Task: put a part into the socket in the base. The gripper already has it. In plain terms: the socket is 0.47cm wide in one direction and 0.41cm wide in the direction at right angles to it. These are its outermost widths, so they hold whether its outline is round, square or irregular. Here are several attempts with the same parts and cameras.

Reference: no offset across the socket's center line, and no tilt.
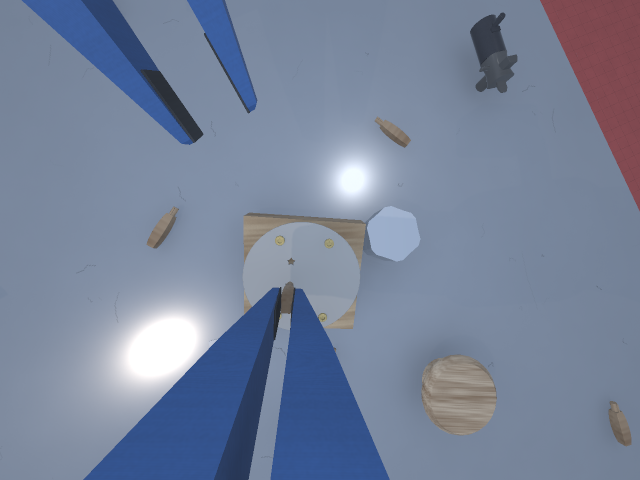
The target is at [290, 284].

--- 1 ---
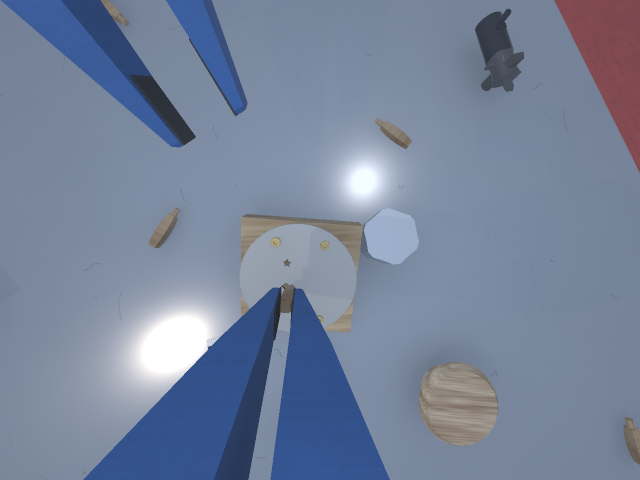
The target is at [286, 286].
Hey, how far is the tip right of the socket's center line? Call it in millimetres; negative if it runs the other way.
3.4
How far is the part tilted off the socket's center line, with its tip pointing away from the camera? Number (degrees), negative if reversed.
4
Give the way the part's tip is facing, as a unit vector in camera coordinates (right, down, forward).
[-0.01, -0.19, 0.98]

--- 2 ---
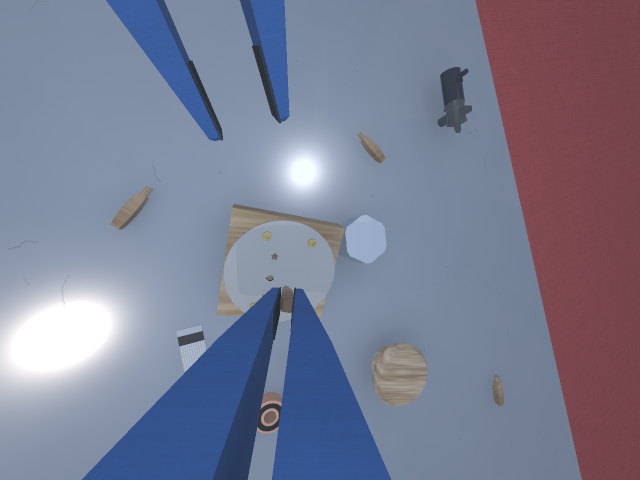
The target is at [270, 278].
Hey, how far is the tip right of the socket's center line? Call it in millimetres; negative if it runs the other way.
8.3
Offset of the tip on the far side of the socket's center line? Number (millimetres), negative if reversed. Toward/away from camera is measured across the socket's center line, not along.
3.5
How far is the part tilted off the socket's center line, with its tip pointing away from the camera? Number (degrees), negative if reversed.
10
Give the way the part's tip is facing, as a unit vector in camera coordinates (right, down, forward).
[-0.16, -0.15, 0.98]

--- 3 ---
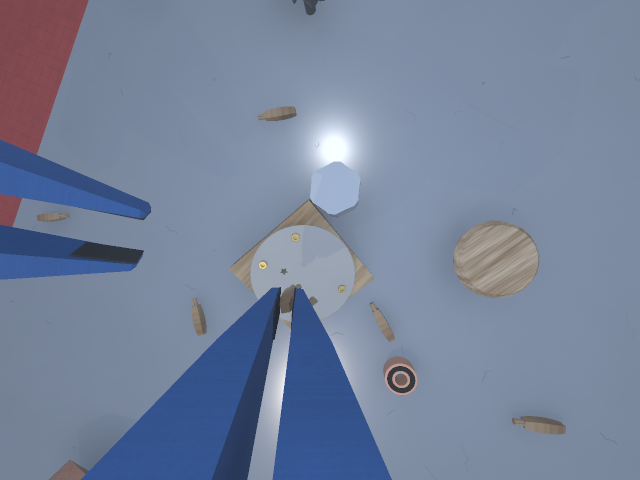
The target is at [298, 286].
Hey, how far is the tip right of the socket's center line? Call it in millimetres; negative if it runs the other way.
-3.6
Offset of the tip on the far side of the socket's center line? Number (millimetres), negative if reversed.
-7.5
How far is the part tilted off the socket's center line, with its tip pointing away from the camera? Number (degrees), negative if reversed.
4
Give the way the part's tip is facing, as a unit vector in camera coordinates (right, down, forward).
[0.01, -0.18, 0.98]

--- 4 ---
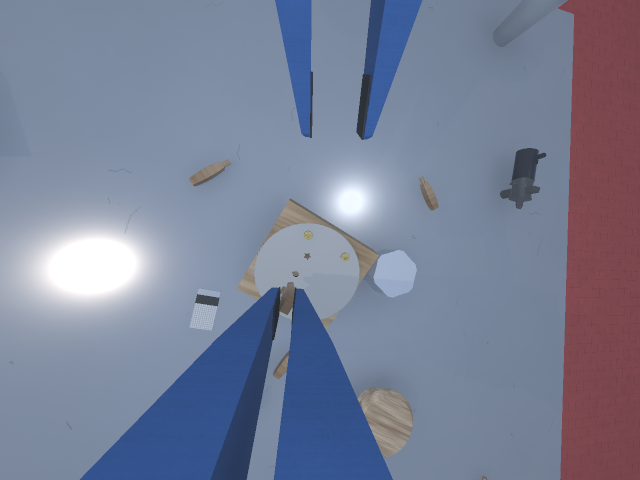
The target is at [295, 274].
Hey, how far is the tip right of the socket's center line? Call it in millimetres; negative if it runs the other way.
-2.0
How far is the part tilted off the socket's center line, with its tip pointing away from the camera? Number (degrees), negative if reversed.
-1
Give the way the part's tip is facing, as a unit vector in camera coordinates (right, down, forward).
[-0.03, -0.27, 0.96]

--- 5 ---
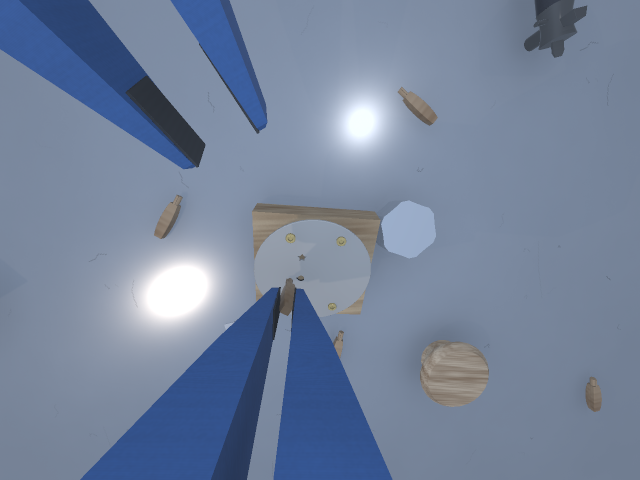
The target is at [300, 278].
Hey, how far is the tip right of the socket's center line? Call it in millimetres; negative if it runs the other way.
-6.5
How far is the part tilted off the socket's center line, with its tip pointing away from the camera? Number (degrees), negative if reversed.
5
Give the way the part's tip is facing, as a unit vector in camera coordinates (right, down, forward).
[-0.06, -0.38, 0.92]

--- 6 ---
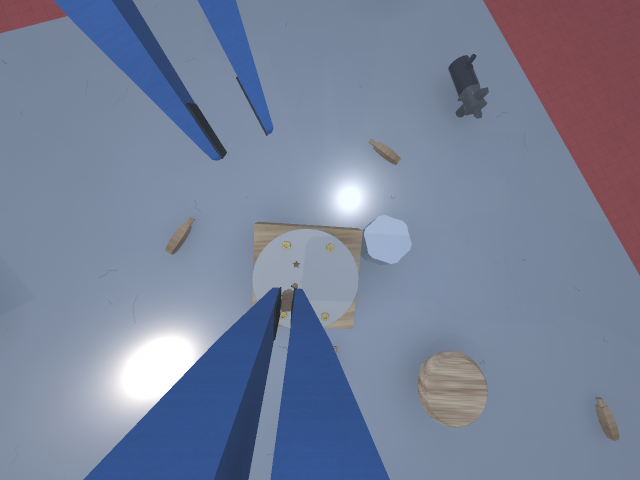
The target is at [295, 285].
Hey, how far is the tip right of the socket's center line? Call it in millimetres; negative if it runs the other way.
-3.3
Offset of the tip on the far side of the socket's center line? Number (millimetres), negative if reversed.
-1.4
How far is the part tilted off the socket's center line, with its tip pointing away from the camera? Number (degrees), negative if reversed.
7
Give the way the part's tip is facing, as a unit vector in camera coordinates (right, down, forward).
[-0.09, -0.06, 0.99]
